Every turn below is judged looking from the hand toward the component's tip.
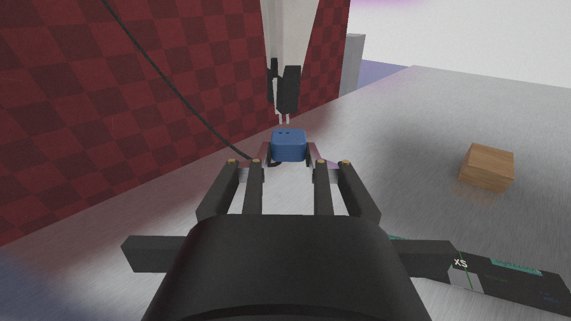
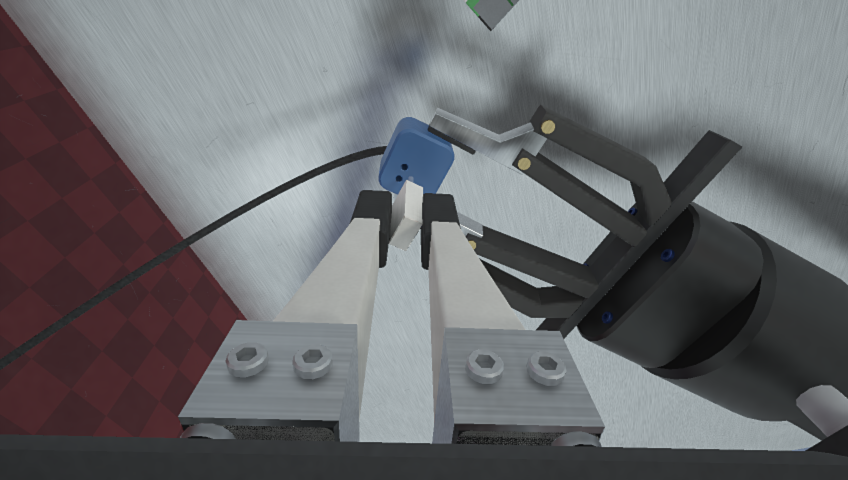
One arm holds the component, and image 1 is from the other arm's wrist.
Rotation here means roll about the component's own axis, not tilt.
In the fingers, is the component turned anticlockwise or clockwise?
clockwise

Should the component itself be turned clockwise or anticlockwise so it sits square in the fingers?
anticlockwise
